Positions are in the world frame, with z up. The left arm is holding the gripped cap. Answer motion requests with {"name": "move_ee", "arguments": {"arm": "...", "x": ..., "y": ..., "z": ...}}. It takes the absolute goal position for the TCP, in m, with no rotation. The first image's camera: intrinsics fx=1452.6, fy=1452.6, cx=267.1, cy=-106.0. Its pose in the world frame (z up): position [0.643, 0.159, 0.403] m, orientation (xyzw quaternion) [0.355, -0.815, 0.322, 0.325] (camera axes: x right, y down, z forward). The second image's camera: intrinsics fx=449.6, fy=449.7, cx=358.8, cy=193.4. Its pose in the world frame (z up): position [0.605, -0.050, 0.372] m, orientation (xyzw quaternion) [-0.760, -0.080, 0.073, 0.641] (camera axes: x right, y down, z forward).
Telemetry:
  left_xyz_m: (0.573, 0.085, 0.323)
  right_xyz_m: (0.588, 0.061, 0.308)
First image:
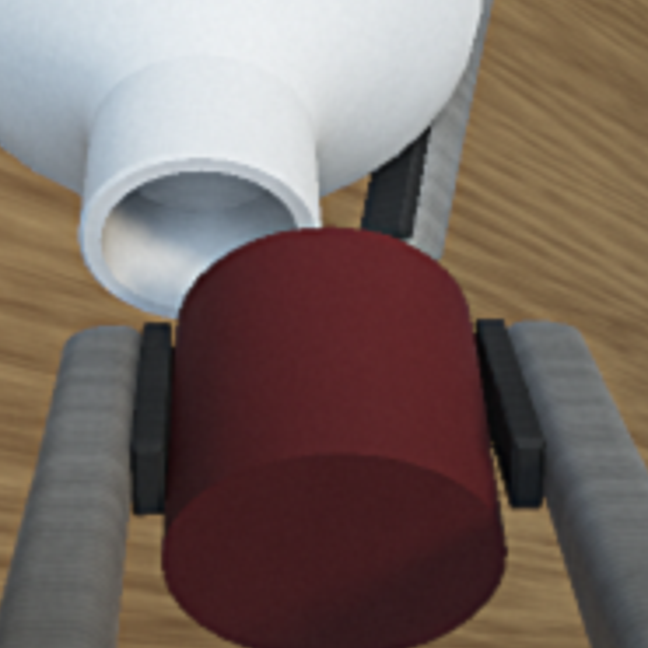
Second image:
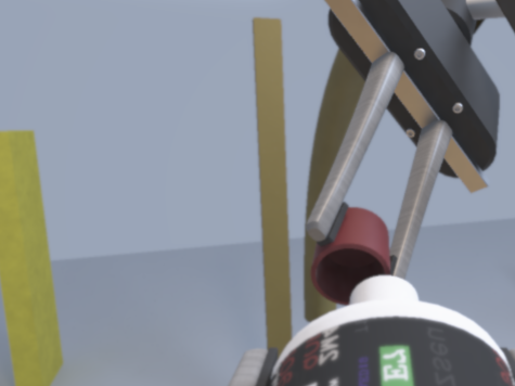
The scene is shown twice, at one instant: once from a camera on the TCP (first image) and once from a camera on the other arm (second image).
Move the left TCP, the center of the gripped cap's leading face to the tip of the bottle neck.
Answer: {"name": "move_ee", "arguments": {"arm": "left", "x": 0.584, "y": 0.084, "z": 0.316}}
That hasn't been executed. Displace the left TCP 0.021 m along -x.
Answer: {"name": "move_ee", "arguments": {"arm": "left", "x": 0.552, "y": 0.085, "z": 0.323}}
